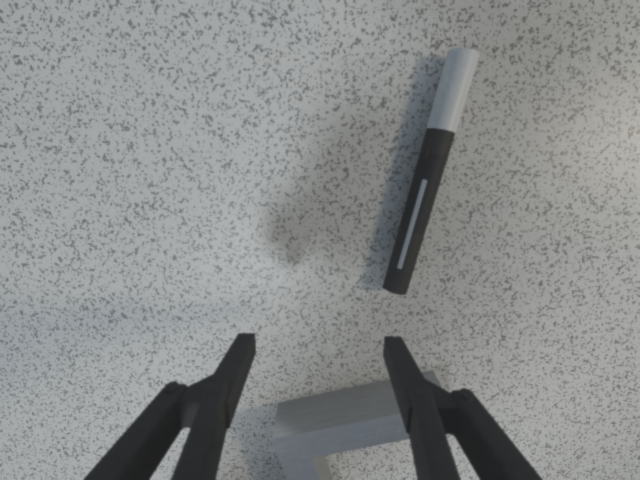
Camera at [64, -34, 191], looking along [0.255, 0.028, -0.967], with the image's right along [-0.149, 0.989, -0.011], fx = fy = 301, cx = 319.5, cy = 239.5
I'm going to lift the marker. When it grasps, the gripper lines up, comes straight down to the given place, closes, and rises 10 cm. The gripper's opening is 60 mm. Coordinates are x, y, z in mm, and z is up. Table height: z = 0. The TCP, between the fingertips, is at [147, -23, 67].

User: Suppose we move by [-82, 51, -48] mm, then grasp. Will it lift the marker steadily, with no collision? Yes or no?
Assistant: No

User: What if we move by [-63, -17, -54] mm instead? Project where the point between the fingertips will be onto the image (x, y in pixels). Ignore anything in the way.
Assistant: [308, 193]
